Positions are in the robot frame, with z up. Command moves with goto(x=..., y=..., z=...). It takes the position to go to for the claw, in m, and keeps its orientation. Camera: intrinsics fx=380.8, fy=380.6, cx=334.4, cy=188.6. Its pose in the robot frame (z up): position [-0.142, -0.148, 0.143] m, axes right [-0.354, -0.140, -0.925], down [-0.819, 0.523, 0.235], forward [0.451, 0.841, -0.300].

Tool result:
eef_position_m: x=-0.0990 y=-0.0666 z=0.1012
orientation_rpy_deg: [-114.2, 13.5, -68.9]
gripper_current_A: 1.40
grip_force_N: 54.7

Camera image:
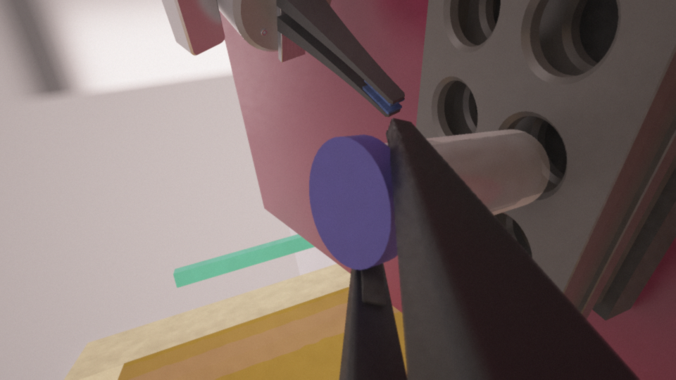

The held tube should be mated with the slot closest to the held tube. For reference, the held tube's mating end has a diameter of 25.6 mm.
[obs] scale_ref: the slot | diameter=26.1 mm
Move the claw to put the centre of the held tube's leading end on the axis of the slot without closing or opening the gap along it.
goto(x=-0.0980, y=-0.0700, z=0.1012)
